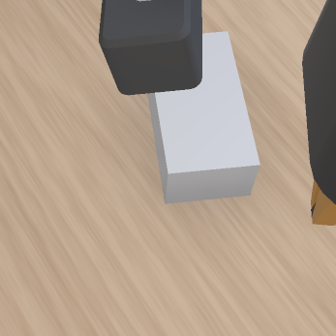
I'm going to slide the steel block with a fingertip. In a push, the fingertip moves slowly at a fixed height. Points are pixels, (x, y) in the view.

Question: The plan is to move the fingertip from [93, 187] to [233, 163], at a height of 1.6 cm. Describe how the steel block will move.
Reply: It slides, and turns counterclockwise by about 45° (seen from above).

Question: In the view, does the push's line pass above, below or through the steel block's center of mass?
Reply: Below it

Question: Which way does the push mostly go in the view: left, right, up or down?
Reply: right
